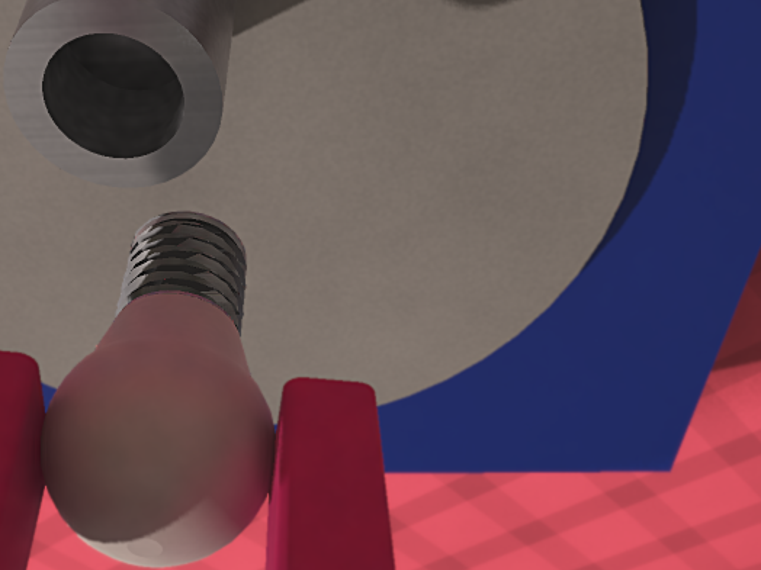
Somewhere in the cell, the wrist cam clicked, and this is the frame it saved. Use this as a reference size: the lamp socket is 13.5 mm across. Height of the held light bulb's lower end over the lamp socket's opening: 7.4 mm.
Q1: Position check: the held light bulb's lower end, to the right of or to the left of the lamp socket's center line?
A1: right

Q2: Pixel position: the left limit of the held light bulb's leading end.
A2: (132, 242)

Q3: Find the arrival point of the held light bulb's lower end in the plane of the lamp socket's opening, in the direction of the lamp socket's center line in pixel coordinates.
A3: (195, 207)

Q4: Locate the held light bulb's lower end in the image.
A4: (189, 254)

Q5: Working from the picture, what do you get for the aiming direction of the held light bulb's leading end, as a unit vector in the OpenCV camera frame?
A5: [0.06, -0.77, 0.63]

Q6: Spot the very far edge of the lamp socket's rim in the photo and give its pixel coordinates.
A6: (105, 156)

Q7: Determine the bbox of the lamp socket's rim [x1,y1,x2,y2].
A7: [42, 33, 184, 158]

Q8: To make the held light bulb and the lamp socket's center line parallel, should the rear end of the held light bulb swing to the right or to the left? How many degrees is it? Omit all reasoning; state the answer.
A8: 1 degree right

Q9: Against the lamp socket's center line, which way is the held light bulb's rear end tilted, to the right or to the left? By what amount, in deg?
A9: 1 degree left

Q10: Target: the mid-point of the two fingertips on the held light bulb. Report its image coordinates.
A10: (161, 424)

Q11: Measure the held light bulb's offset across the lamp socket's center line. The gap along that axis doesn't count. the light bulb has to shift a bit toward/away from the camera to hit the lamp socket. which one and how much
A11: toward, 11 mm

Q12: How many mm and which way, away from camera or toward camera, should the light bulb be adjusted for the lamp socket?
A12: 11 mm toward the camera.

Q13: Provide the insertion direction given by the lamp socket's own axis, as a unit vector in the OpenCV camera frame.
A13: [0.05, -0.78, 0.62]

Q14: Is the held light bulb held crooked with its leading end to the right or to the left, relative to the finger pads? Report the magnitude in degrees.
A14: 1 degree right

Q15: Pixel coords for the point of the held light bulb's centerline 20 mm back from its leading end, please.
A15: (166, 406)

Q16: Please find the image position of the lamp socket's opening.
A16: (113, 99)
